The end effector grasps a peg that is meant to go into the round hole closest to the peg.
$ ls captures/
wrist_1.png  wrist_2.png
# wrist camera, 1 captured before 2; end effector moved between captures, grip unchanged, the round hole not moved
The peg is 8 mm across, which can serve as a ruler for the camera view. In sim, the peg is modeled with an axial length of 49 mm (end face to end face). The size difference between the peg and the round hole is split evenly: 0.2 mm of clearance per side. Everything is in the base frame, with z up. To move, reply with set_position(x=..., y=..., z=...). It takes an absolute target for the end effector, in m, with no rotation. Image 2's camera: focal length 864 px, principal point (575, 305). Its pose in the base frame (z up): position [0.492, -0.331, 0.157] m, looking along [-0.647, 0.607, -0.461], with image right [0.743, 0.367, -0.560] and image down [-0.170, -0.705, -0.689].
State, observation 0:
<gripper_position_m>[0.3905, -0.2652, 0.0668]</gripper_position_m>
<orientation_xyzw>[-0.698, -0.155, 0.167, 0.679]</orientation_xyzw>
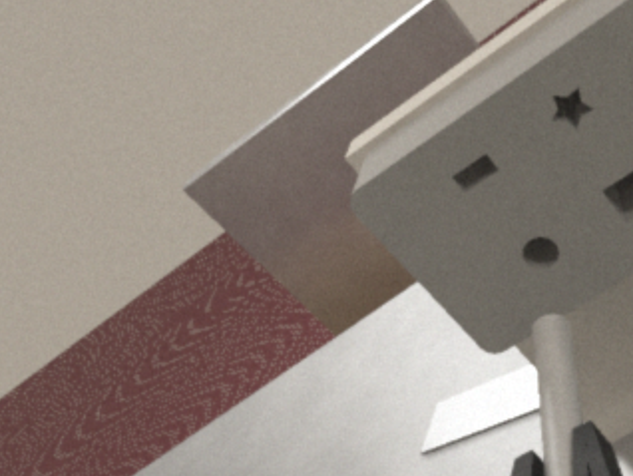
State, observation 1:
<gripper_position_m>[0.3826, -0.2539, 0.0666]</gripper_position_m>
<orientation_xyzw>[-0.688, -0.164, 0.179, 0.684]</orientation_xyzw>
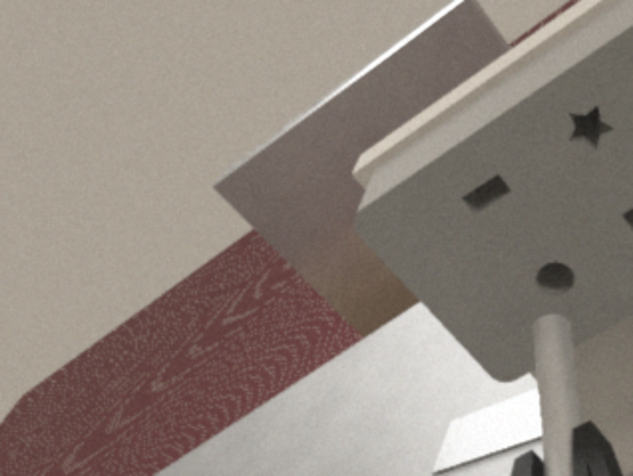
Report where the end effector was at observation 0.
[0.3905, -0.2652, 0.0668]
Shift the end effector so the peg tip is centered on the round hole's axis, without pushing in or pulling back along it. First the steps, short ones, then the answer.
Now at [0.3826, -0.2539, 0.0666]
Move by [0.0022, 0.0012, 0.0020]
x: 0.3826 + 0.0022 = 0.3848
y: -0.2539 + 0.0012 = -0.2527
z: 0.0666 + 0.0020 = 0.0686
Final answer: set_position(x=0.3848, y=-0.2527, z=0.0686)
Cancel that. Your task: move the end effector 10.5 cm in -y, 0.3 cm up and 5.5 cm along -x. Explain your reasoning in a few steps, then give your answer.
Now at [0.3826, -0.2539, 0.0666]
Move by [-0.0550, -0.1050, 0.0030]
x: 0.3826 - 0.0550 = 0.3276
y: -0.2539 - 0.1050 = -0.3589
z: 0.0666 + 0.0030 = 0.0696
Final answer: set_position(x=0.3276, y=-0.3589, z=0.0696)
